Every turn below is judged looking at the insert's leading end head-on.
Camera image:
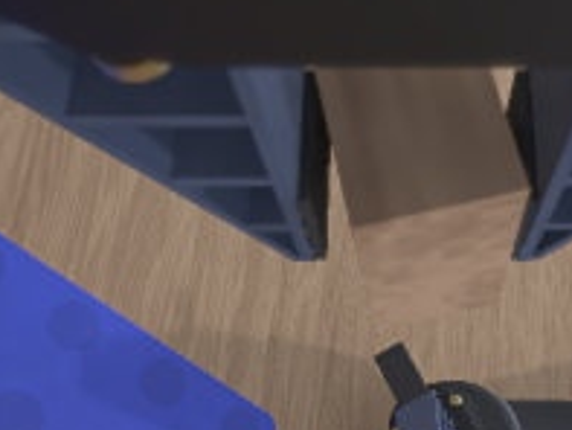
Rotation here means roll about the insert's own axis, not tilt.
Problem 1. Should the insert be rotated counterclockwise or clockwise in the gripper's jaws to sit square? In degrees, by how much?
13 degrees counterclockwise
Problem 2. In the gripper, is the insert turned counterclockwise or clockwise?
Clockwise
